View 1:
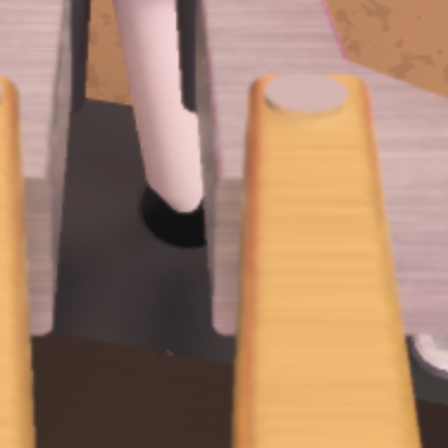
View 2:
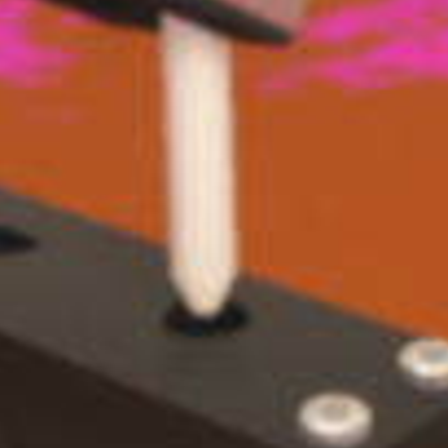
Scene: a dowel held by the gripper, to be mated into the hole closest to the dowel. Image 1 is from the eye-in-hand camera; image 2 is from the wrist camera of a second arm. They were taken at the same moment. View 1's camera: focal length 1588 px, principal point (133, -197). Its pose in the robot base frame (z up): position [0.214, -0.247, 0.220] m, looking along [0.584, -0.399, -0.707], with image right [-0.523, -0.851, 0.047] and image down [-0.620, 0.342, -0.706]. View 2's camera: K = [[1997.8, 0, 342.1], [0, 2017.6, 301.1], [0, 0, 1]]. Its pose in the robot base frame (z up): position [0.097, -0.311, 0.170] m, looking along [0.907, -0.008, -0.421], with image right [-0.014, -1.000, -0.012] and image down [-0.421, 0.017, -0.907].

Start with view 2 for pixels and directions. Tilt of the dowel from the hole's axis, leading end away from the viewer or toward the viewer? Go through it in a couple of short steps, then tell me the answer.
If it were straight, the dowel would be seen about 65° from end-on
It's seen about 86° from end-on
Its back end leans 86 - 65 = 21° away from the viewer, so its leading end points toward the viewer
Answer: toward
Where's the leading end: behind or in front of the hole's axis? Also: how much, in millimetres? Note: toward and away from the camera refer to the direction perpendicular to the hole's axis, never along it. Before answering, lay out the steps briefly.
View 2: leading end at (204, 311), hole at (206, 316)
View 1: leading end at (185, 203), hole at (185, 204)
Let g be the gap along the axis, d the offset away from view 2's camera, and s the offset to the right in view 2
s ≈ -0.1 mm
In view 2 it looks 0.5 mm out along the axis: 0.9 g + 0.43 d = 0.5
In view 1 it looks 0.0 mm across the axis (right is positive): -0.69 d + 0.72 s = 0.0
Solving: g = 0.6 mm, d = -0.1 mm
Answer: in front, 0.1 mm
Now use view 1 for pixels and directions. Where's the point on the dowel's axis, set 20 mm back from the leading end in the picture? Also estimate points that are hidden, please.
(155, 34)
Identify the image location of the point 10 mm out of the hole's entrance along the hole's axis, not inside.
(193, 147)
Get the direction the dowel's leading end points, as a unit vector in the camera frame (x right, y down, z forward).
[0.15, 0.87, 0.46]
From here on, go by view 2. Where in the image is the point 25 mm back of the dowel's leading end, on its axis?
(195, 56)
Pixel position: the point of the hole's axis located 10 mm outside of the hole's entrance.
(201, 222)
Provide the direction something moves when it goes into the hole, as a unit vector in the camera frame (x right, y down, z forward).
[0.01, 0.91, 0.42]
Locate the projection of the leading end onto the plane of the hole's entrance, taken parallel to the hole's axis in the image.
(204, 317)
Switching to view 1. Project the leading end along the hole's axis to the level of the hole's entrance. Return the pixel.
(185, 206)
